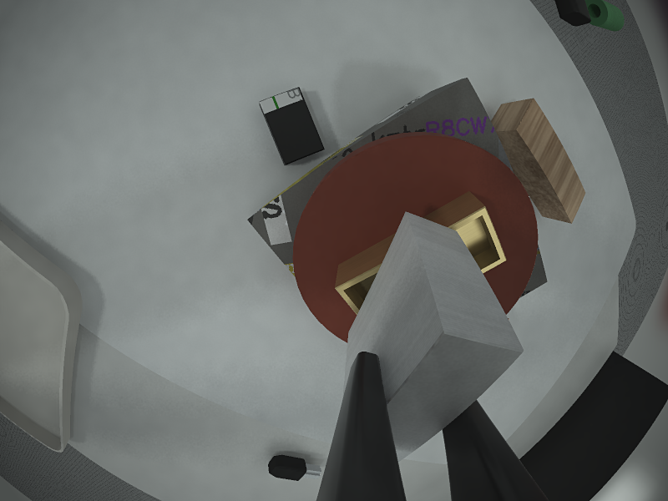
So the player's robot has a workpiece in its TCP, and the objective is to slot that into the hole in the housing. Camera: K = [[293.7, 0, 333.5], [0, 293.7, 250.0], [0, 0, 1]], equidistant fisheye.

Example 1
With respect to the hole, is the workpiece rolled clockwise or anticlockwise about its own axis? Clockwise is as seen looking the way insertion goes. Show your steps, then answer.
Across its leading end, its midline runs from (374, 279) to (421, 294)
Matched to the hole, that would run from (385, 268) to (409, 304)
So it's rolled about 37° anticlockwise
Final answer: anticlockwise

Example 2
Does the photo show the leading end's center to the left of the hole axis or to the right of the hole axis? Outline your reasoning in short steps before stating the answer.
Leading end at (398, 287), hole at (423, 275)
Gap along the axis ≈ 0.2 mm
Pushed straight in, it lands at (398, 286)
Its miss has a component of 27.1 px to the left
Scale that way ≈ 2.64 px/mm
Offset = 27.1 / 2.64 = 10.3 mm
Final answer: left

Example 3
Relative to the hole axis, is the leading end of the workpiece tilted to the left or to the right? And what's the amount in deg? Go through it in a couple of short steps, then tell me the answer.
Leading end at (398, 287)
50 mm back along its center line: (412, 400)
If it were straight, that would be at (412, 400)
The difference has a component of 0.1 px to the right
At about 3.98 px/mm, that's 0.1 / 3.98 = 0.0 mm
Its back end leans asin(0.0 / 50) = 0° that way
Final answer: 0 degrees

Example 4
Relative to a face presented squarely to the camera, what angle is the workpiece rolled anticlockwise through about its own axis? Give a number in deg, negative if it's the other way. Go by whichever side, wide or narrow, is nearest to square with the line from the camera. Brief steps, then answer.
Across its leading end, its midline runs from (374, 279) to (421, 294)
Square to the camera, that would run from (372, 291) to (423, 282)
So it's rolled about 31° clockwise
Final answer: -31

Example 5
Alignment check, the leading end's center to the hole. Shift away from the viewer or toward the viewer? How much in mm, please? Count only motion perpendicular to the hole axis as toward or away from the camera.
toward, 2.5 mm

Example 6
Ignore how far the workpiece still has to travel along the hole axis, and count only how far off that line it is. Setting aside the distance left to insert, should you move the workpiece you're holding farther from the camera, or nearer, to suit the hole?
Nearer
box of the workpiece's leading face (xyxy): [348, 211, 456, 343]
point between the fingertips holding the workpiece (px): (407, 371)
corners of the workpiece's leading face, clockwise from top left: (405, 211), (456, 230), (390, 343), (348, 331)
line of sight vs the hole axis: 35 degrees
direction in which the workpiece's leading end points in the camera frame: [0.10, -0.47, 0.88]
